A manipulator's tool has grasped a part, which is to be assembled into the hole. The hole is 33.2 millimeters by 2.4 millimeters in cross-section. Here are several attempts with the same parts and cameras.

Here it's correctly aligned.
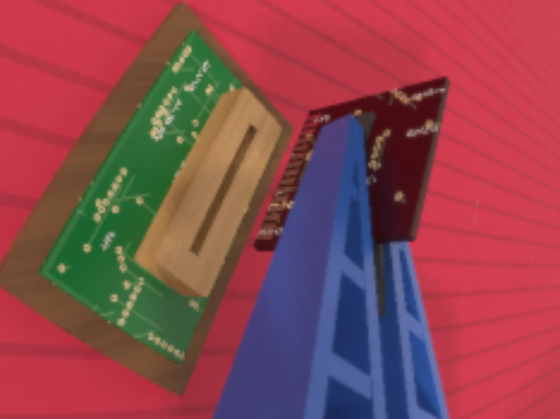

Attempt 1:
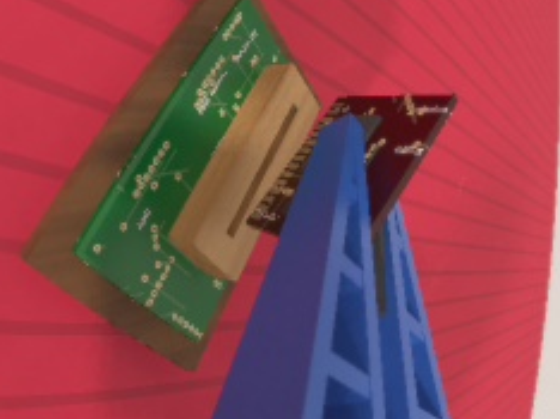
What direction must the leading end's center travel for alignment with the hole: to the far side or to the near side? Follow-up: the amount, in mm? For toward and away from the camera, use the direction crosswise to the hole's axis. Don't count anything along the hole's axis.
0.9 mm to the near side
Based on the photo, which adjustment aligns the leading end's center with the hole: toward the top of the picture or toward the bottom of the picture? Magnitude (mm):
1.9 mm down
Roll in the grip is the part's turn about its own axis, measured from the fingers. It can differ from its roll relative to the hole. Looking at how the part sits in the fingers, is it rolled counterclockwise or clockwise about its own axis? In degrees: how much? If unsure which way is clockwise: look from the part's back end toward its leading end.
1° clockwise
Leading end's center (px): [295, 159]
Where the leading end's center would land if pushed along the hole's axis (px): [267, 157]

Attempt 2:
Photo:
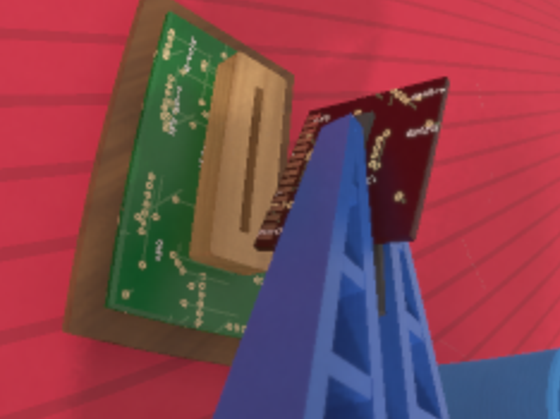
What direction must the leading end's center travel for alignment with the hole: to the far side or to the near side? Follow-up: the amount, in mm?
3.5 mm to the far side
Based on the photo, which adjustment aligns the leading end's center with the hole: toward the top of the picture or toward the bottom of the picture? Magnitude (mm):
6.1 mm up
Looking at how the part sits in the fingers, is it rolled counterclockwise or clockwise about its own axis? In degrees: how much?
0°
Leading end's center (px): [284, 176]
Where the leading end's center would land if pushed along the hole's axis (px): [251, 188]

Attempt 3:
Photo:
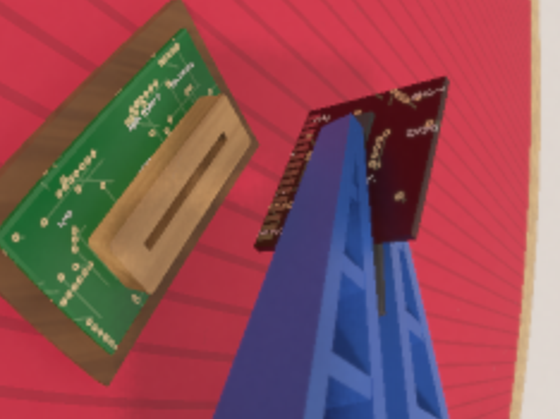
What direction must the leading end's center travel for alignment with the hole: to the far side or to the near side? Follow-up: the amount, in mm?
2.5 mm to the near side
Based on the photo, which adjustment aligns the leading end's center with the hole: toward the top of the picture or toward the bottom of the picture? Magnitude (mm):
2.7 mm down
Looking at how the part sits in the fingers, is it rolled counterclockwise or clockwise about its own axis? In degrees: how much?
0°
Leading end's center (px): [284, 176]
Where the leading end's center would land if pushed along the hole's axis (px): [196, 175]

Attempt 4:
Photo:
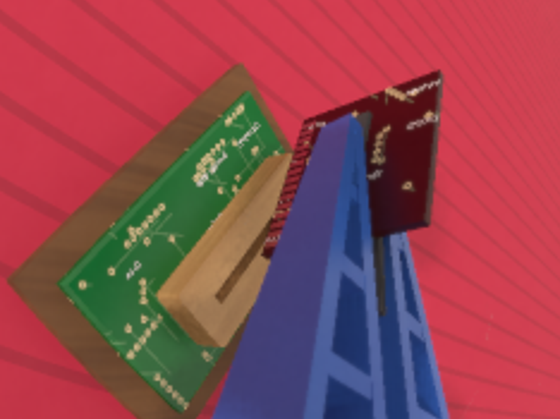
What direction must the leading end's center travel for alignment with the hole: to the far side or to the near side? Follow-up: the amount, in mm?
4.3 mm to the far side
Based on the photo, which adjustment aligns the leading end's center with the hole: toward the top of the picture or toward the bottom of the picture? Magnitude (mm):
10.7 mm down
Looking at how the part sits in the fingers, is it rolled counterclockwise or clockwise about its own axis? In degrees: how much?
0°
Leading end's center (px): [286, 184]
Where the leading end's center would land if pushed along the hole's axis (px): [237, 192]

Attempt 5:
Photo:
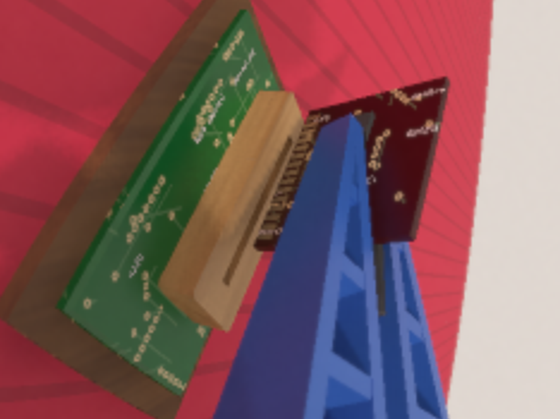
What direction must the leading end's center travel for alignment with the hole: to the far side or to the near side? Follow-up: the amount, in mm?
4.6 mm to the near side
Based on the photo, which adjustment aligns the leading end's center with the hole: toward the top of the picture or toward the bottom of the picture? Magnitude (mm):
6.0 mm down
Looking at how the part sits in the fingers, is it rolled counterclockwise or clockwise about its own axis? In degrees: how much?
0°
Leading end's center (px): [284, 176]
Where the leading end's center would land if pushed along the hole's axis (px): [275, 174]

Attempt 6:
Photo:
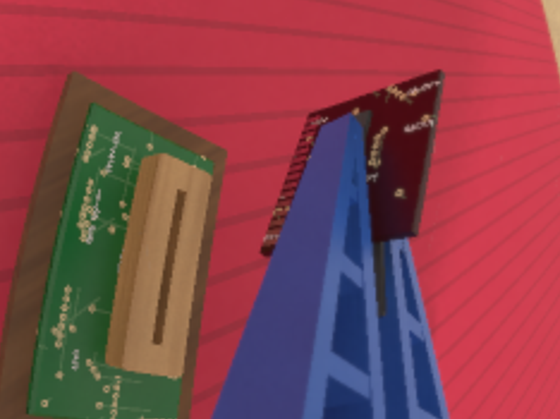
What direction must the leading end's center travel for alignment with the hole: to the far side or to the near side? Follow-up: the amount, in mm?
10.5 mm to the near side
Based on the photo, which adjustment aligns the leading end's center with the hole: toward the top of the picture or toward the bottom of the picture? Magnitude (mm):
14.7 mm down
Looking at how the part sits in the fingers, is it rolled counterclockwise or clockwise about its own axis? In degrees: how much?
2° counterclockwise
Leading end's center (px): [287, 180]
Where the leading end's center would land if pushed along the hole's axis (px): [200, 194]

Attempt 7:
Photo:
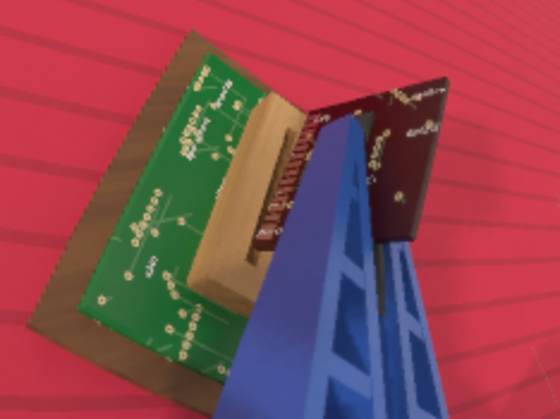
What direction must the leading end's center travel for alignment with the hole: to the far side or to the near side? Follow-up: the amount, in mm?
2.1 mm to the near side
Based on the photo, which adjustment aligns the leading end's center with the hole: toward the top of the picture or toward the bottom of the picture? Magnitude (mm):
1.0 mm down
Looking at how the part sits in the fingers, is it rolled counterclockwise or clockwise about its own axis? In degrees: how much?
0°
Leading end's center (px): [284, 176]
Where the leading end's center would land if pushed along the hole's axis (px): [276, 182]
